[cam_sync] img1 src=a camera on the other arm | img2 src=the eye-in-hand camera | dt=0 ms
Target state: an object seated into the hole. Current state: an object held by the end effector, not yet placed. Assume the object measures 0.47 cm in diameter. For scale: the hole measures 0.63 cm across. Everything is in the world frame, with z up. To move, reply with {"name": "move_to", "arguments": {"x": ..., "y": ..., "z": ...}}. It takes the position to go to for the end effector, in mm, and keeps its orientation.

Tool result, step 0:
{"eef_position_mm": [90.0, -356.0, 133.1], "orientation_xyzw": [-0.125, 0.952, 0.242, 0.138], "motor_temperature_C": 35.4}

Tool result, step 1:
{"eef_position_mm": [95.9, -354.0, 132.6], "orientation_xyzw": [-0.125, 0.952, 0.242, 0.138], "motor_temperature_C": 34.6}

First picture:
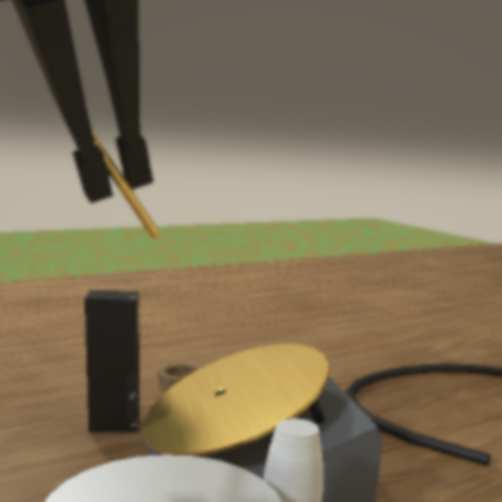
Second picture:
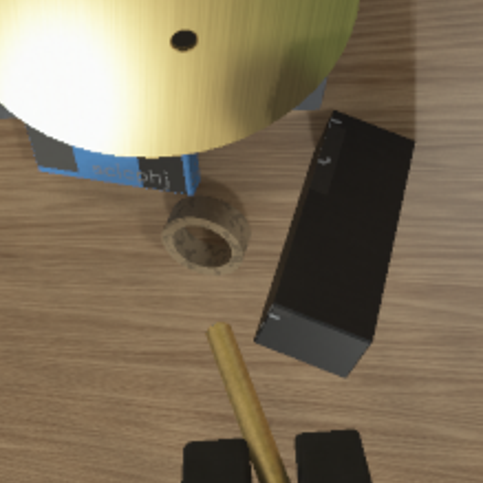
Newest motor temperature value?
34.6 C
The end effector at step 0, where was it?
[90.0, -356.0, 133.1]
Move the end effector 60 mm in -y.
{"name": "move_to", "arguments": {"x": 95.9, "y": -414.0, "z": 132.6}}
